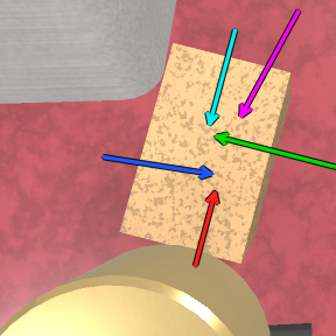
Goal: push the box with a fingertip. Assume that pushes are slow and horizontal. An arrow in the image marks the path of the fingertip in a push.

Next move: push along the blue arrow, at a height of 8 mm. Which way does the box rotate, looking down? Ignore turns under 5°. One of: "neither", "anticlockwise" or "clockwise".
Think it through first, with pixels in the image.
The push goes from (103, 157) to (210, 173).
In the image, it goes mostly right.
The center of mass is at (220, 154). Projected to the push's height, it's at (228, 155).
The push's line passes below the center of mass.
Pushing right, below the center of mass, turns it counterclockwise.
Answer: anticlockwise
